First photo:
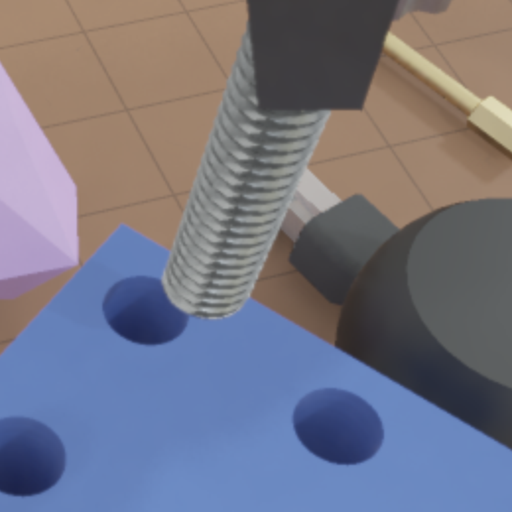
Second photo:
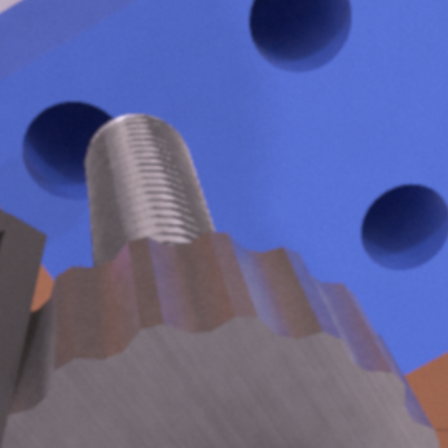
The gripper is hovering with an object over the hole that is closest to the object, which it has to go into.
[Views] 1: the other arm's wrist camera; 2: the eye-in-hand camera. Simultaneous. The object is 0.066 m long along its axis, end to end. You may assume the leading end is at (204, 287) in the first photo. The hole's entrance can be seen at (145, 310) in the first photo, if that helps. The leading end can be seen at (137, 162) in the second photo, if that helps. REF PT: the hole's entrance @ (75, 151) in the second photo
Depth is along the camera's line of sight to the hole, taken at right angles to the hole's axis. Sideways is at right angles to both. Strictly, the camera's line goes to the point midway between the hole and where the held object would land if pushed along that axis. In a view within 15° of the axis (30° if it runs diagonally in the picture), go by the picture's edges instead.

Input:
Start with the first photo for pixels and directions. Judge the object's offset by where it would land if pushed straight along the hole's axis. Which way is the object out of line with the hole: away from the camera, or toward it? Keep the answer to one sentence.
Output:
It is out of line toward the camera.
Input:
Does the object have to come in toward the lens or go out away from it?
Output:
out
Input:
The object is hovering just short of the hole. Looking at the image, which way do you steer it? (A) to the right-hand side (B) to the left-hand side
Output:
B
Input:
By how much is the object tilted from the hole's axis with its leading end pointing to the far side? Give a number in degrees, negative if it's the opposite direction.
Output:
0
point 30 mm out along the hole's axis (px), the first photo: (195, 158)
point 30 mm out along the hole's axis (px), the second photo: (79, 249)
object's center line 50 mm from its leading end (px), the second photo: (184, 391)
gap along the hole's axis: 11.9 mm
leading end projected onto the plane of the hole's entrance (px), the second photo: (131, 130)
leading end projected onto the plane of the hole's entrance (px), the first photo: (184, 341)
